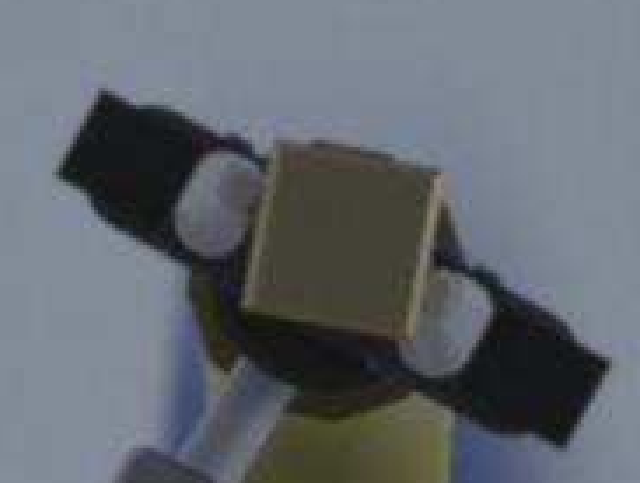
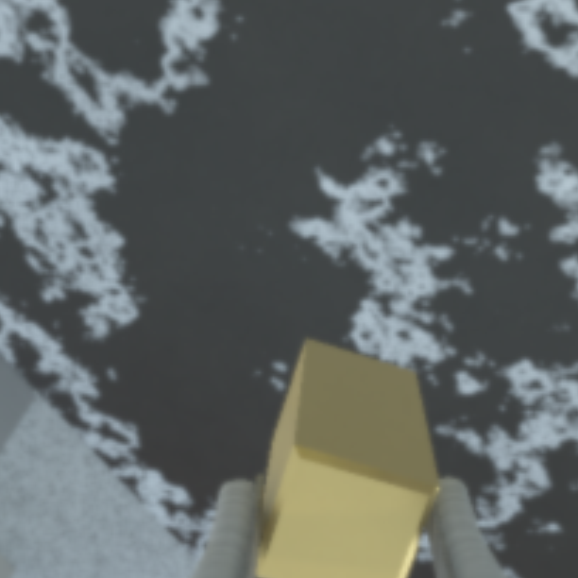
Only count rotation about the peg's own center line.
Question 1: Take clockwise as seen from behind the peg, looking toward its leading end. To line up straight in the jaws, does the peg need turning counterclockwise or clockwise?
Counterclockwise

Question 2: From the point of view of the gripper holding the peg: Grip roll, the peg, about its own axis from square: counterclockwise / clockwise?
Clockwise

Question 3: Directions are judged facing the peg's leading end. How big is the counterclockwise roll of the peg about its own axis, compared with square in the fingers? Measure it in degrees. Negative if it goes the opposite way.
18
